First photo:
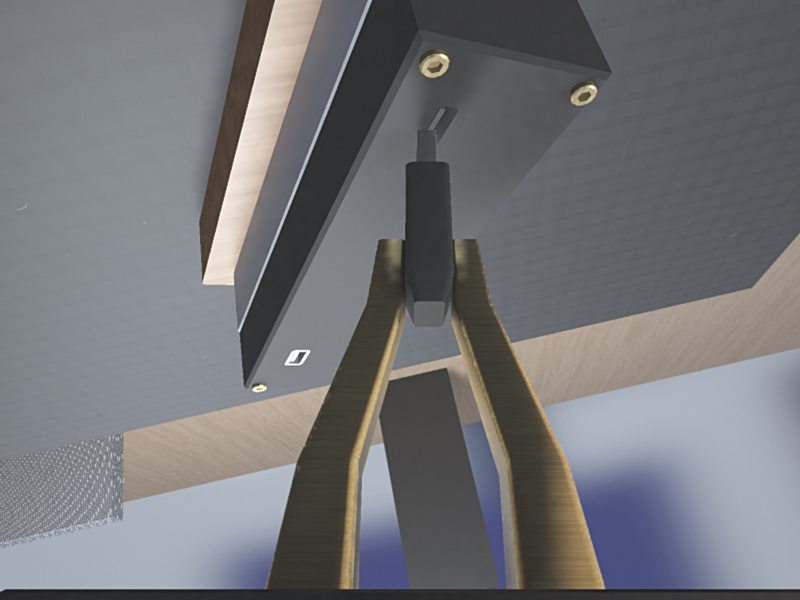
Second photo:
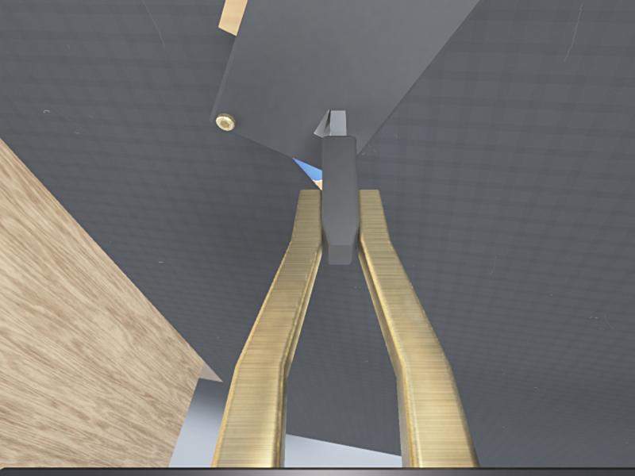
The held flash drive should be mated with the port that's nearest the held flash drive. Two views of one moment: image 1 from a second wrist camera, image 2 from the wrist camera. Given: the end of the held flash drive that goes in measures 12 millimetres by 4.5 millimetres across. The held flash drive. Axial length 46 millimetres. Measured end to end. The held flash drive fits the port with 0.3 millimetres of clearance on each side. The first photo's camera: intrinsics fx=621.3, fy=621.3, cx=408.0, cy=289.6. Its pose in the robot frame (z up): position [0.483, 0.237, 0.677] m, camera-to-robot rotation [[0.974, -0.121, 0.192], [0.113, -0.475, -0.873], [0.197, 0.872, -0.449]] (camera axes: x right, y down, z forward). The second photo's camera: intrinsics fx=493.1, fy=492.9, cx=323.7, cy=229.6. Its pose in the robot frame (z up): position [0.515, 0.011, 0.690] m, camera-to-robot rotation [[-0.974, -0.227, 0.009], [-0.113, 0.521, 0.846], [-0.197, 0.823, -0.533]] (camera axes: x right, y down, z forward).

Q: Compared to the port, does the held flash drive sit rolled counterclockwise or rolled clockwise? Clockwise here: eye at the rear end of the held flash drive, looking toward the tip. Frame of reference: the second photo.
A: counterclockwise
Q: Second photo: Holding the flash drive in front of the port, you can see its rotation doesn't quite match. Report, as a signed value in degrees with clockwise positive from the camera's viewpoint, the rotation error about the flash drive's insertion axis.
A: -23 degrees
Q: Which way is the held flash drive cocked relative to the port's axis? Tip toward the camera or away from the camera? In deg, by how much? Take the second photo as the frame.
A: toward, 1°
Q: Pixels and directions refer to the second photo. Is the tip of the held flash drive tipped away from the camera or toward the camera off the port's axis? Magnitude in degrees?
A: toward, 1°
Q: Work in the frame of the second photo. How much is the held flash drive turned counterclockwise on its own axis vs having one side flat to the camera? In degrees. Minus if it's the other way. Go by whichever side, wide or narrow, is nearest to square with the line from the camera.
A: -2
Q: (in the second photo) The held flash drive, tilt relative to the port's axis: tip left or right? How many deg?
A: left, 12°
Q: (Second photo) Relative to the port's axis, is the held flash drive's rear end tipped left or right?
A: right
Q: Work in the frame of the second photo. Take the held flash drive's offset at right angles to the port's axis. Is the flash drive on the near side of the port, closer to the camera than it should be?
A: Yes
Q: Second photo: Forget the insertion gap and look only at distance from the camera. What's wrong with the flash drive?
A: Too close to the camera.
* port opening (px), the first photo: (438, 126)
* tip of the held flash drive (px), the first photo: (425, 147)
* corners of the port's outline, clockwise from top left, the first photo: (440, 105), (459, 108), (436, 145), (418, 143)
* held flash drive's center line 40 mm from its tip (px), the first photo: (428, 290)
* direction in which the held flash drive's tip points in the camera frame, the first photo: [0.00, -0.87, 0.50]
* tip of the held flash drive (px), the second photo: (337, 123)
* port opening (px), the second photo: (328, 125)
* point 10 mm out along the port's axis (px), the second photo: (321, 148)
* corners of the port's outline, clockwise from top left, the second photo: (328, 109), (343, 116), (327, 140), (313, 133)
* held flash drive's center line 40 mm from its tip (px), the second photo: (339, 236)
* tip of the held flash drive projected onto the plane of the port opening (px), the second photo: (339, 118)
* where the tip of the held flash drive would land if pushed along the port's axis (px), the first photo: (423, 139)
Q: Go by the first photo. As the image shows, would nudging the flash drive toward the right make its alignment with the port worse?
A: No
